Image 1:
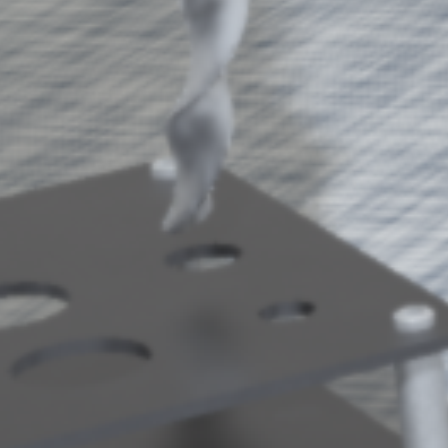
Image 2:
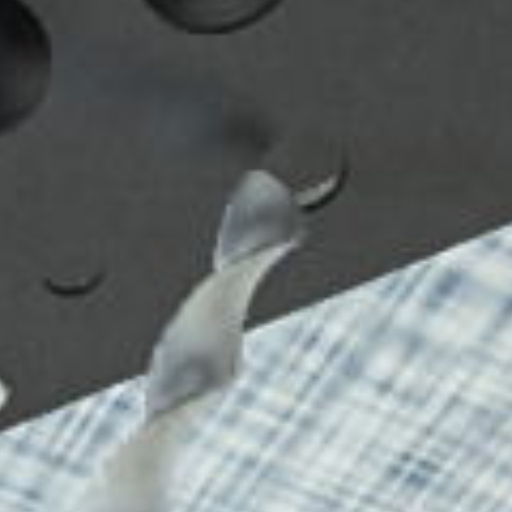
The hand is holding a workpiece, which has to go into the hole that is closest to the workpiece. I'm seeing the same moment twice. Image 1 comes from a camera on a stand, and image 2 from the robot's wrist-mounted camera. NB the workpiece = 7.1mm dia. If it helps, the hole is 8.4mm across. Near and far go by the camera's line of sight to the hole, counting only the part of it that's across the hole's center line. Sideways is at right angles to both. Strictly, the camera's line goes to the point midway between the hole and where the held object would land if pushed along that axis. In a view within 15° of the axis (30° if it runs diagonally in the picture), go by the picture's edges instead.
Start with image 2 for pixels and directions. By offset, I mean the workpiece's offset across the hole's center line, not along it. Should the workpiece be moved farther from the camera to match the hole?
Yes
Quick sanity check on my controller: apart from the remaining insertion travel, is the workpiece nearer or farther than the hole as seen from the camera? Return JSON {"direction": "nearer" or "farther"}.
{"direction": "nearer"}
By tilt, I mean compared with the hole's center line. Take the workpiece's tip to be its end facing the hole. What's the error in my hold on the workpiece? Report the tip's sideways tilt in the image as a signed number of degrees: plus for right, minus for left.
29.7°
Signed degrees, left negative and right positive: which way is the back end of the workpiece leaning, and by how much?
-29.7°
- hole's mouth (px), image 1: [202, 256]
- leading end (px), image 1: [187, 215]
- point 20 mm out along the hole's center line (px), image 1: [181, 75]
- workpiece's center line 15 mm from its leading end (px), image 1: [199, 112]
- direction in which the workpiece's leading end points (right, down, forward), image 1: [-0.14, 0.76, 0.64]
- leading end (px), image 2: [276, 198]
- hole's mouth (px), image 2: [301, 173]
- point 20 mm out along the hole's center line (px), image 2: [351, 293]
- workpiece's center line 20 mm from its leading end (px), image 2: [202, 354]
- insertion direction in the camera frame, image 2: [-0.11, -0.63, 0.77]
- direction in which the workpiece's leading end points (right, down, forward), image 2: [0.36, -0.73, 0.58]
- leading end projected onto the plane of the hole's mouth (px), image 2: [263, 165]
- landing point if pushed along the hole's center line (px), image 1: [193, 268]
